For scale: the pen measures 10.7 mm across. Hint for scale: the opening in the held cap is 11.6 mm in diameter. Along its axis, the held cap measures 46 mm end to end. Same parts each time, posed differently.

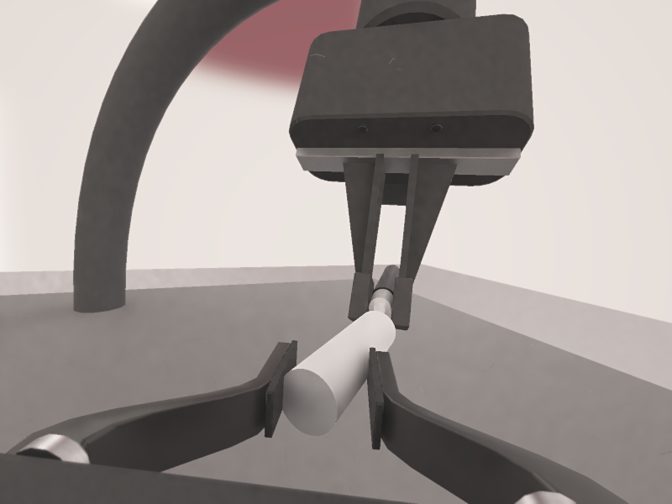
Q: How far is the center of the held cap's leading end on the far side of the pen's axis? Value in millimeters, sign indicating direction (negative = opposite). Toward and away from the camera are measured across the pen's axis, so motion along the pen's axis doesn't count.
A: -1
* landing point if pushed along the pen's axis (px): (381, 315)
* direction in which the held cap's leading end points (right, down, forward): [0.43, -0.07, 0.90]

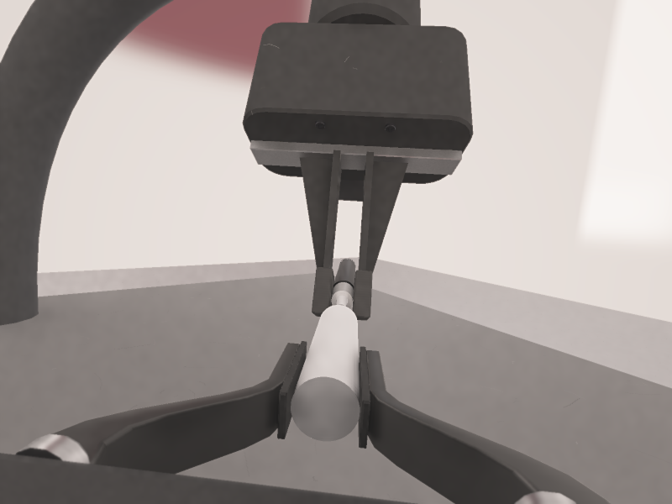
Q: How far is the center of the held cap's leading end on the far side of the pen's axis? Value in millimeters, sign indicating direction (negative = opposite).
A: 0
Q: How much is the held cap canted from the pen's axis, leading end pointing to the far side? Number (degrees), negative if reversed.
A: 0
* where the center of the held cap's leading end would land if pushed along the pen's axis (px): (340, 307)
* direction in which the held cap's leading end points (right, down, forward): [0.07, -0.12, 0.99]

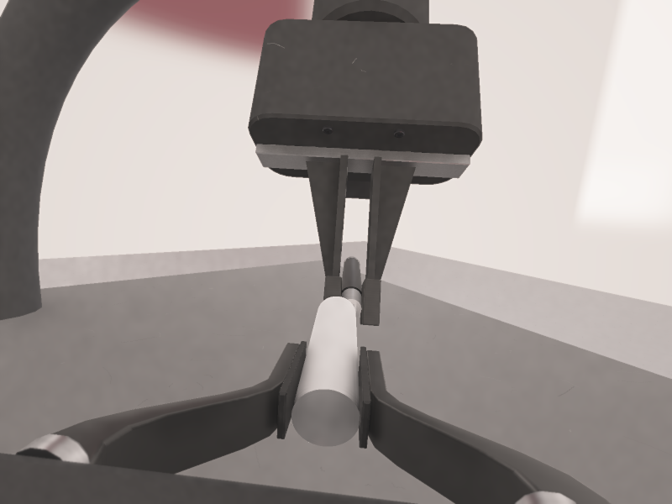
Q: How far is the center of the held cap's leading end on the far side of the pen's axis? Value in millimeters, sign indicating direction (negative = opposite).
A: -9
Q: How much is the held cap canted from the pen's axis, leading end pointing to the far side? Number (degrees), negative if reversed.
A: -4
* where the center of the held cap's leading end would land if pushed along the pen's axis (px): (339, 295)
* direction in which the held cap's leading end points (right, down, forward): [0.05, -0.24, 0.97]

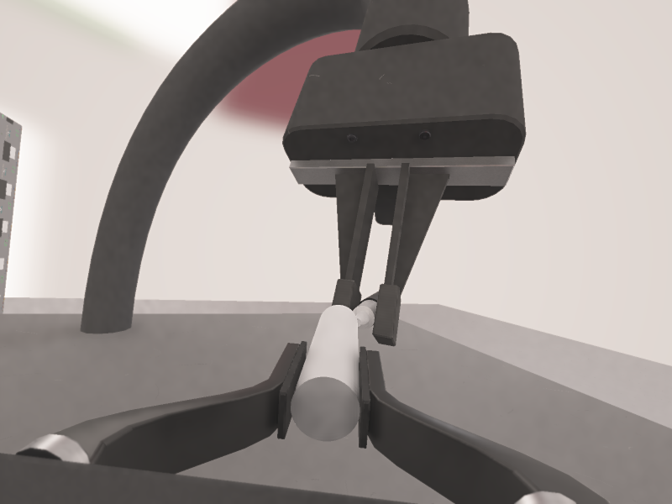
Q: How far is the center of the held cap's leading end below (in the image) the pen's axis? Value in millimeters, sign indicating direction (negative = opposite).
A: 0
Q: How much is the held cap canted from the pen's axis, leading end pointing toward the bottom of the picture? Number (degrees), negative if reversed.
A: -9
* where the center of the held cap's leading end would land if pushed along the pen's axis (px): (342, 320)
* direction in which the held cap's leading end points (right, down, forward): [0.07, -0.12, 0.99]

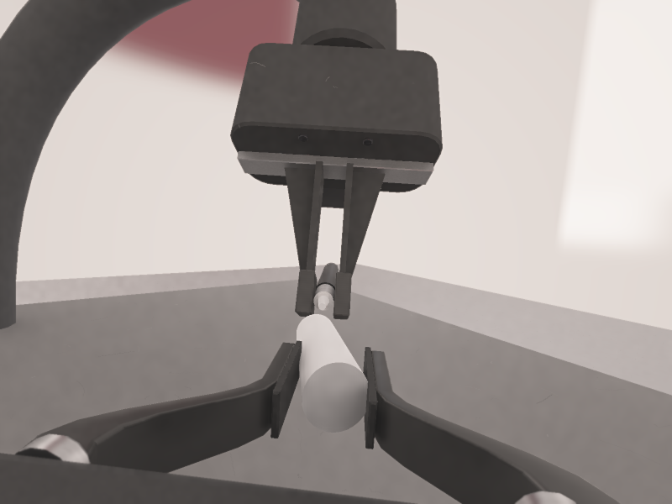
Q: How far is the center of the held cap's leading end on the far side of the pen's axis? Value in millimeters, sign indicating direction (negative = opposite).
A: 2
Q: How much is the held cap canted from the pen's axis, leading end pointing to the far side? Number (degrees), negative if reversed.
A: 8
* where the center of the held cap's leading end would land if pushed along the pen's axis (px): (321, 310)
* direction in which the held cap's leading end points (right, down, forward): [-0.16, 0.01, 0.99]

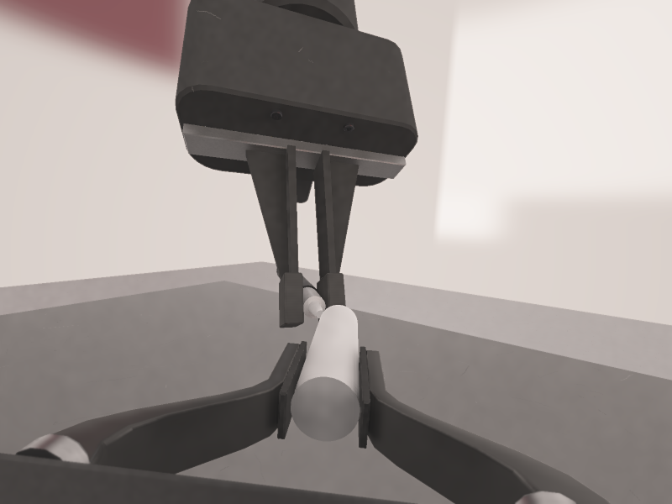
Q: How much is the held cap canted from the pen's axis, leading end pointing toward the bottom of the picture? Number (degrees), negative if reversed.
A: -1
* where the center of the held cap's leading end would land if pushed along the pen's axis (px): (330, 314)
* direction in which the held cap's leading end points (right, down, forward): [0.07, -0.12, 0.99]

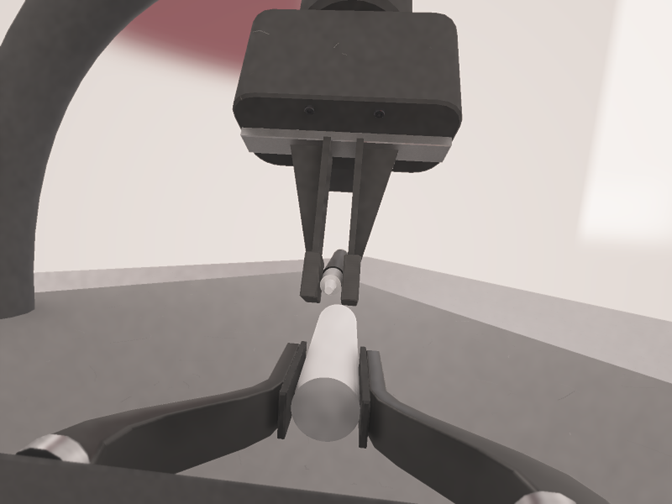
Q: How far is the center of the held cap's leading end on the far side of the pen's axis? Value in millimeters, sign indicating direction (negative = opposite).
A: 5
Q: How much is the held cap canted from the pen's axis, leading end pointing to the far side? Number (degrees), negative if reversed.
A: 0
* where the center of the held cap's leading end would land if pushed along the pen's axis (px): (340, 306)
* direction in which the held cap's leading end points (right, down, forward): [0.06, -0.12, 0.99]

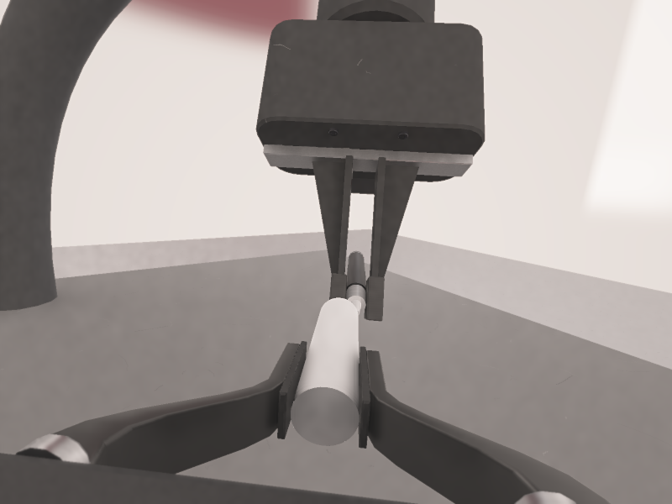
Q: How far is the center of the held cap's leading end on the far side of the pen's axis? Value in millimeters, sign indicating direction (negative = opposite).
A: -11
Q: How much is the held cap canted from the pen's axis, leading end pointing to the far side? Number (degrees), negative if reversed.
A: 0
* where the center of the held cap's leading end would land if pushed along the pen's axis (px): (342, 289)
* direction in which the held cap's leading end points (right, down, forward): [0.07, -0.22, 0.97]
